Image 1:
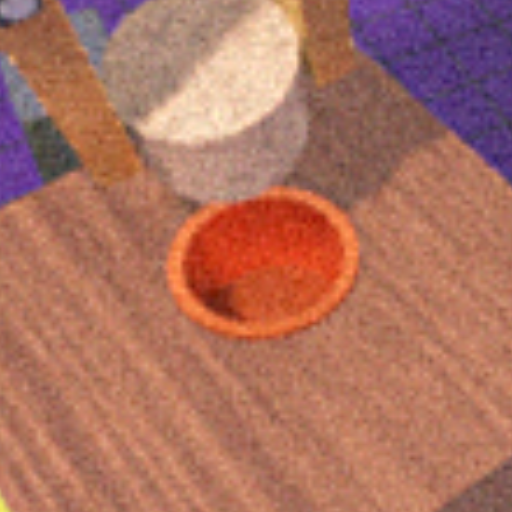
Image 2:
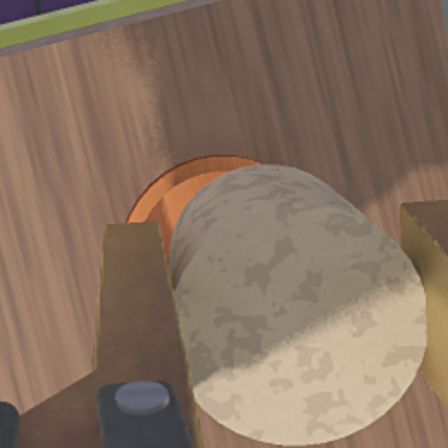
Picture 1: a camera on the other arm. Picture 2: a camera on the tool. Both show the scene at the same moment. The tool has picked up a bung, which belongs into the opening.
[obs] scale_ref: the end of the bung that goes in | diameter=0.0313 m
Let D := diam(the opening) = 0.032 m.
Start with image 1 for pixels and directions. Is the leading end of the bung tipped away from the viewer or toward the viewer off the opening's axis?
Away

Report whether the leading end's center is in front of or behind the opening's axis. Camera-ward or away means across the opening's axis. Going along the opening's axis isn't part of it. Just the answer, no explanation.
Behind

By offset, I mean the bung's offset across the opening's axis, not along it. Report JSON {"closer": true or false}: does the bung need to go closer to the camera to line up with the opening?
{"closer": true}

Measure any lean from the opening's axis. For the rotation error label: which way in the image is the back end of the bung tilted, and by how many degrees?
Left, 5.5°

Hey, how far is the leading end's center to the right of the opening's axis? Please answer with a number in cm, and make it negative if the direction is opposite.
-0.24
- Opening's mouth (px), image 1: (264, 257)
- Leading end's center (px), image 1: (228, 135)
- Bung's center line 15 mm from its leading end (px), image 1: (210, 87)
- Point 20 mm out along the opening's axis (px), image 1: (252, 191)
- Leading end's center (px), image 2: (264, 256)
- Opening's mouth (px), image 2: (222, 259)
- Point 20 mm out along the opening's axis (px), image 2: (255, 291)
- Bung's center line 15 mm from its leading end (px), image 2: (284, 299)
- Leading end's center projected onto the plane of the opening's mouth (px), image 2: (216, 216)
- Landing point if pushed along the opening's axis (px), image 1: (246, 231)

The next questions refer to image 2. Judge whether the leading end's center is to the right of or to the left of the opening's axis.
Left

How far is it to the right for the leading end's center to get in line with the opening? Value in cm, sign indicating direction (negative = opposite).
0.11

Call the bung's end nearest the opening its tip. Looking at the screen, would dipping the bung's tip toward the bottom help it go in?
Yes

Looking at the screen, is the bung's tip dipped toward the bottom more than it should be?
No
